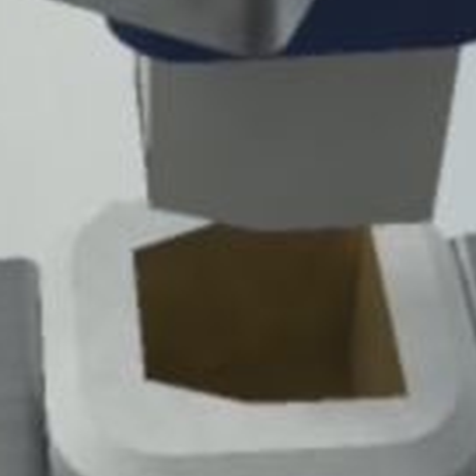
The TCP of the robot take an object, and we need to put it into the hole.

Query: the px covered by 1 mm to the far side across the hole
13.9
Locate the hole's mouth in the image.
x=262, y=306
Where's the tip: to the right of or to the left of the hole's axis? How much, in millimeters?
0.0 mm
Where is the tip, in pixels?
x=274, y=138
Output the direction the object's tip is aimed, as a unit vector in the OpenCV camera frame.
[0.08, 0.68, 0.73]
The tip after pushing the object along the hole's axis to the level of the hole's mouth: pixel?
x=262, y=306
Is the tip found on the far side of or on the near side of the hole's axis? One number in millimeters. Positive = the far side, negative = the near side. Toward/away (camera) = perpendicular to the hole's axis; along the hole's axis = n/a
0.0
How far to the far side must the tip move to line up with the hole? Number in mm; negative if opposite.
0.0
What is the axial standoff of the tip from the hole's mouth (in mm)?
13.2 mm
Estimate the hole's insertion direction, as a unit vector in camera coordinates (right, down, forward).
[0.08, 0.68, 0.73]
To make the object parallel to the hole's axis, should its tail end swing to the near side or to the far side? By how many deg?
0 degrees
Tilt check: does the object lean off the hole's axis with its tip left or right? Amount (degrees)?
0 degrees
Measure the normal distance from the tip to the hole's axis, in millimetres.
0.0 mm
